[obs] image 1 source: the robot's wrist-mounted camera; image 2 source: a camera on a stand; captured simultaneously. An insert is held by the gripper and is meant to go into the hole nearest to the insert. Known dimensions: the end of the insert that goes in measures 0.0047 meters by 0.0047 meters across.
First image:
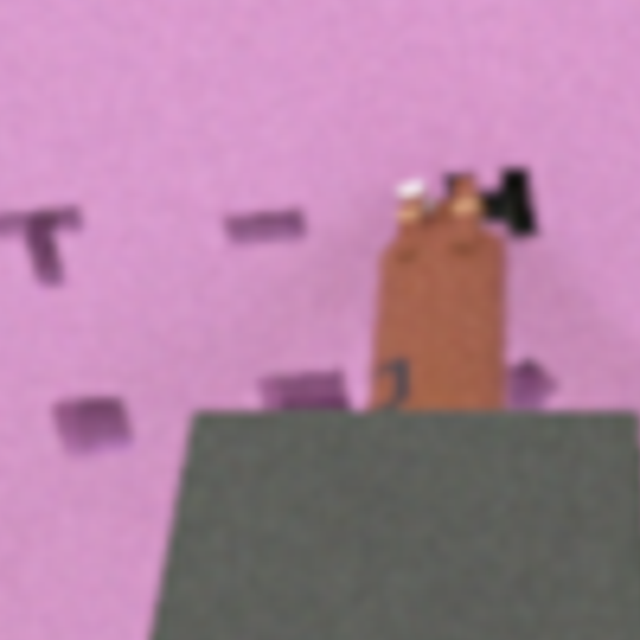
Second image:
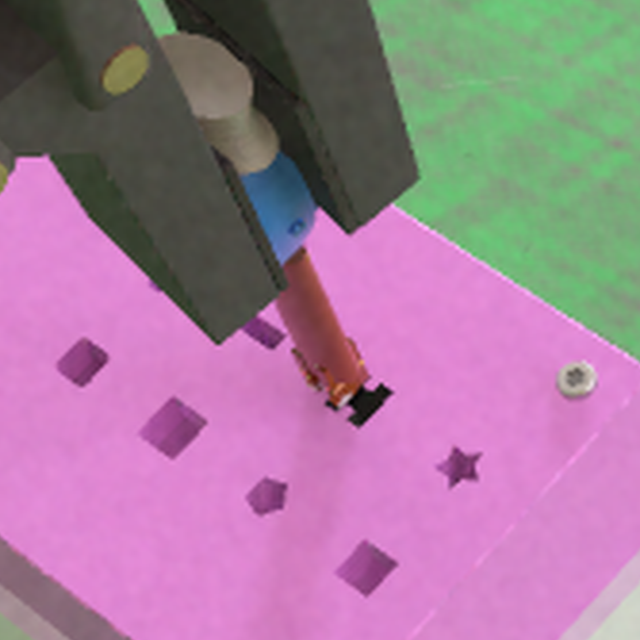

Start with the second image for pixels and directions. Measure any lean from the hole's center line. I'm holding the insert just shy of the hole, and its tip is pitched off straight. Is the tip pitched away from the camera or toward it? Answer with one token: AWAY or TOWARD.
AWAY
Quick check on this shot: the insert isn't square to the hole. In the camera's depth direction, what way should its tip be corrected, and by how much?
Toward the camera, 2°
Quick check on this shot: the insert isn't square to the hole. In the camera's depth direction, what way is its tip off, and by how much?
Away from the camera, 2°
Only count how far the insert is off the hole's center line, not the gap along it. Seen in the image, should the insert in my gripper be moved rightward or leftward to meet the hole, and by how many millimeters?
Rightward, 1.1 mm
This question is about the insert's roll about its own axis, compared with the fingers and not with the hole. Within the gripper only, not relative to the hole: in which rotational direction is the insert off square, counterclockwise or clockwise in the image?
Counterclockwise
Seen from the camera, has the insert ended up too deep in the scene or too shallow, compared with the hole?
Too deep
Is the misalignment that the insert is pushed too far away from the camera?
Yes
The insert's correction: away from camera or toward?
Toward the camera.
